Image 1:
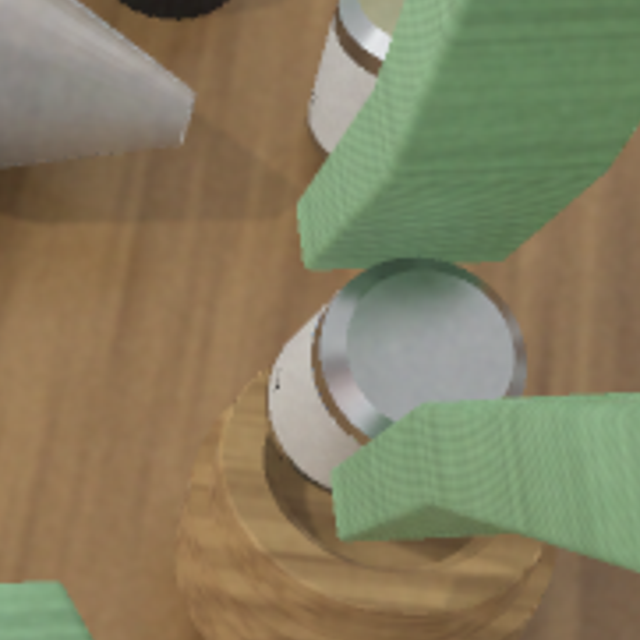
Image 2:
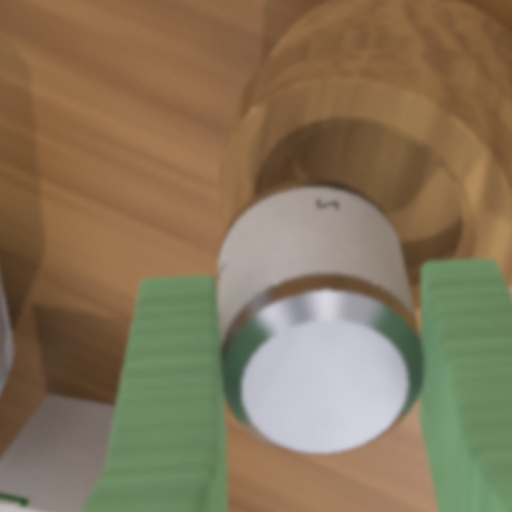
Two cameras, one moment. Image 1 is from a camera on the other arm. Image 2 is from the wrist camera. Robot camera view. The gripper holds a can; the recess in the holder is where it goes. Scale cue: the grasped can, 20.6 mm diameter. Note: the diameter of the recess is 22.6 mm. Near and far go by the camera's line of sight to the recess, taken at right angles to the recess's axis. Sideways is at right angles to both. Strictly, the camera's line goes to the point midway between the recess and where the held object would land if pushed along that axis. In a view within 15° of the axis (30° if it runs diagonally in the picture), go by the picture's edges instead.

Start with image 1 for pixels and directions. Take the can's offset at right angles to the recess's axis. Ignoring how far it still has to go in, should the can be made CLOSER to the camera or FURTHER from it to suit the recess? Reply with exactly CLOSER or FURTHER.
CLOSER

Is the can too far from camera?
Yes

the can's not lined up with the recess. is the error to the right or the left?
to the left

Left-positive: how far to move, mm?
-5.3 mm

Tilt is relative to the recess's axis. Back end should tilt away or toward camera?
away
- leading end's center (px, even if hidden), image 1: (354, 412)
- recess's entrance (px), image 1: (387, 470)
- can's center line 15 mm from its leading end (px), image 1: (396, 377)
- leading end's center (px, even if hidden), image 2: (308, 247)
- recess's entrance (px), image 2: (363, 218)
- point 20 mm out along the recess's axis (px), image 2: (309, 320)
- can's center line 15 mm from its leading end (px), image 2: (317, 324)
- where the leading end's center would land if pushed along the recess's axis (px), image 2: (317, 232)
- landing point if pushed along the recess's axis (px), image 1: (348, 429)

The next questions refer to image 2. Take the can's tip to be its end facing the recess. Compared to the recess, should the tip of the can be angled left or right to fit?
Right.

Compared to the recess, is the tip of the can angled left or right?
Left.

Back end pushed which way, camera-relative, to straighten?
Away from the camera.

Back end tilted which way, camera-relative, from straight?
Toward the camera.
